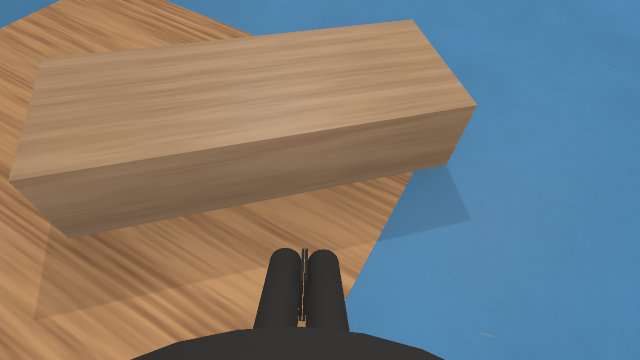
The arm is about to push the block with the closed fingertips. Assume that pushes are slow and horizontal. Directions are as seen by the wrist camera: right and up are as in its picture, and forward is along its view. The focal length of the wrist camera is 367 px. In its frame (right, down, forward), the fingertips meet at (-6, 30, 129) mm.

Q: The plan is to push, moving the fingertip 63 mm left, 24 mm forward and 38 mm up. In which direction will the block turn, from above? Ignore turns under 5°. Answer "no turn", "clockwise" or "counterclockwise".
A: clockwise
